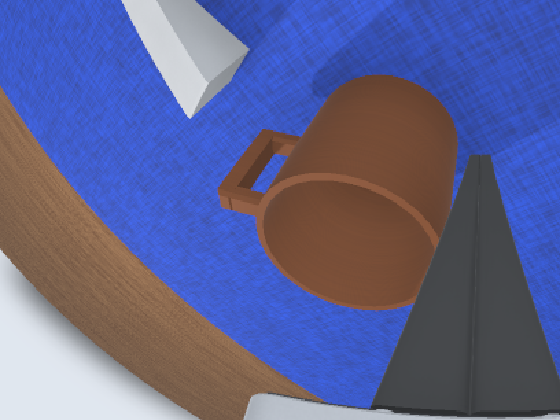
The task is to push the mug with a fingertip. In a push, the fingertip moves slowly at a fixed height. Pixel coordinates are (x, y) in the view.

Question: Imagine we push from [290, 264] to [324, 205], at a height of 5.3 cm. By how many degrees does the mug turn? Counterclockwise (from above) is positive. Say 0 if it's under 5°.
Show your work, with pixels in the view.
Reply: In the view, it goes mostly up.
The center of mass is at [360, 177]. Projected to the push's height, it's at [353, 196].
The push's line passes left of the center of mass.
Pushing up, left of the center of mass, turns it clockwise.
Answer: -8
